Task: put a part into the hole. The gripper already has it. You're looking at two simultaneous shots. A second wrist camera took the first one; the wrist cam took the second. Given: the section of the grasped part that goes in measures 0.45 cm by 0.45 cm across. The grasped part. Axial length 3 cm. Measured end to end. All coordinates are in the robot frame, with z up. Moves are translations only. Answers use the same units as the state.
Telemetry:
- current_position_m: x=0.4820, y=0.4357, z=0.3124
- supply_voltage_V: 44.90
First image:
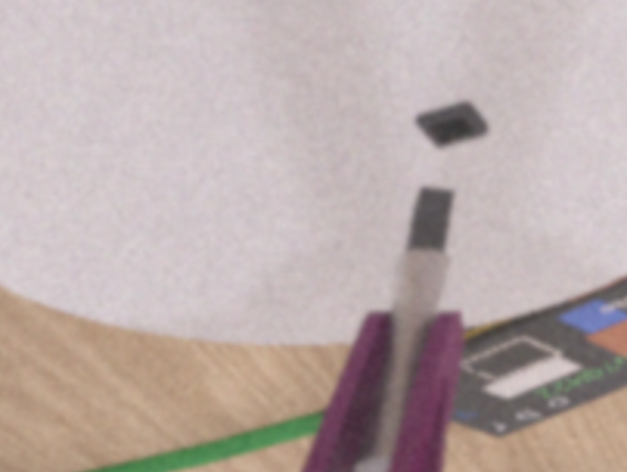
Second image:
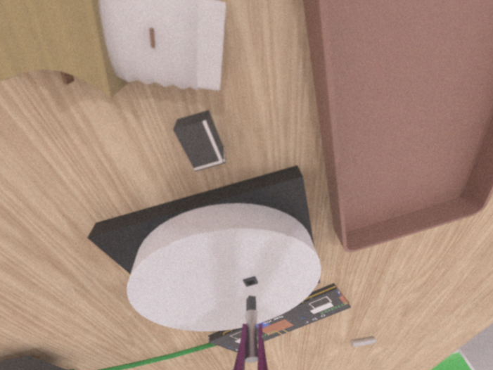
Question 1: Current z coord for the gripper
0.3124

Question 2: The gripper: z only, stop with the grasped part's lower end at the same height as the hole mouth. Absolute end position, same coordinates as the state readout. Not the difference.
x=0.4820, y=0.4357, z=0.3013
